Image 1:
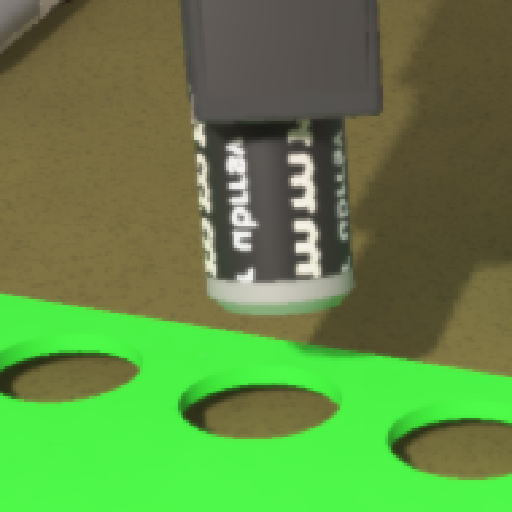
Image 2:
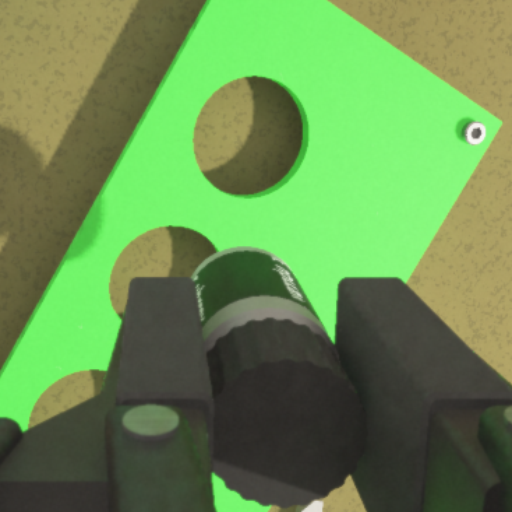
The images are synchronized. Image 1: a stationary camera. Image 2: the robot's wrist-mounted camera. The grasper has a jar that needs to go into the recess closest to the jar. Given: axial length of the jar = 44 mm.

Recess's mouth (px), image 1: (260, 401)
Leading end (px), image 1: (282, 303)
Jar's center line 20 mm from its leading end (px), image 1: (271, 158)
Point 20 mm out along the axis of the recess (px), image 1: (251, 276)
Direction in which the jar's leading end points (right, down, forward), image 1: [0.03, 0.94, 0.35]
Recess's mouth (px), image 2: (168, 284)
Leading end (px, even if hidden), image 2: (241, 297)
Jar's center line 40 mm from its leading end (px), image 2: (279, 416)
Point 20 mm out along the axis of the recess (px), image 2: (196, 322)
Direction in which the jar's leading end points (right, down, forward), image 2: [0.00, -0.22, 0.98]
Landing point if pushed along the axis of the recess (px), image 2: (209, 263)
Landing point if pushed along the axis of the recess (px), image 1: (289, 425)
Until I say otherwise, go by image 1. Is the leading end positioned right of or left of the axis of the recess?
Right
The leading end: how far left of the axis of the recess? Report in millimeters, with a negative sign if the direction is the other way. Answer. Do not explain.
-4.1
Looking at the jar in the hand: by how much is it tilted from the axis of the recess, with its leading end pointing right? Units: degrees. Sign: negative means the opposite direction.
+1
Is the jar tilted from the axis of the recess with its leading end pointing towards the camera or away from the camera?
Towards
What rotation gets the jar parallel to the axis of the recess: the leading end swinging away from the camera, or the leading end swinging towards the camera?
Away
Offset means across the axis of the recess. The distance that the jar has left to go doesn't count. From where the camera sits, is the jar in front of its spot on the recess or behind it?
in front
